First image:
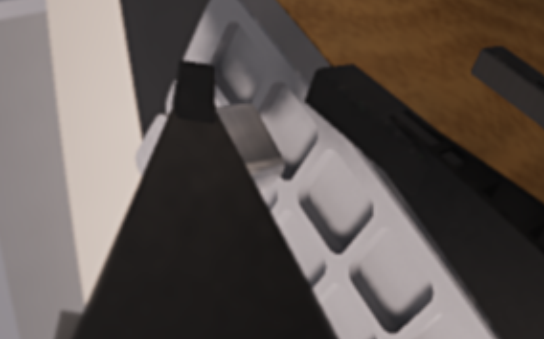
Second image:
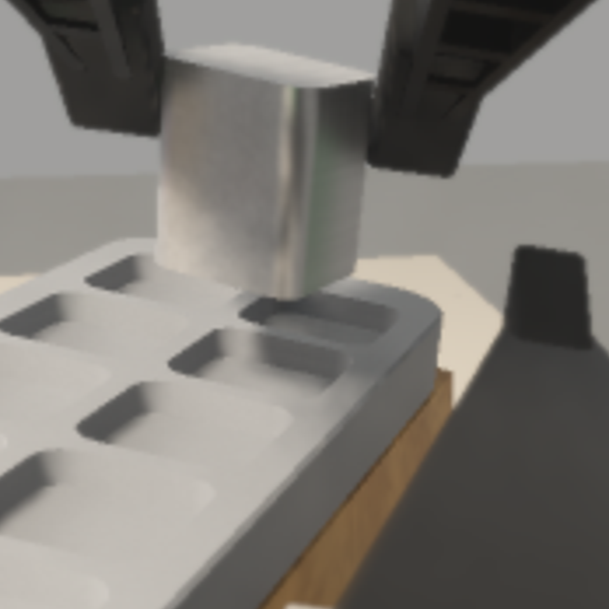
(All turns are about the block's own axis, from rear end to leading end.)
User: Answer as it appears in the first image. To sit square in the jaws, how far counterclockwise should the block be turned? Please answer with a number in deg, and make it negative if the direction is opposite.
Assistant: 27
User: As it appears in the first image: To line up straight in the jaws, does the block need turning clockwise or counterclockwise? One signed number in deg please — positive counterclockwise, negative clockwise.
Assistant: 27
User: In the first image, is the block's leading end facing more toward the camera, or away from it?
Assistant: away
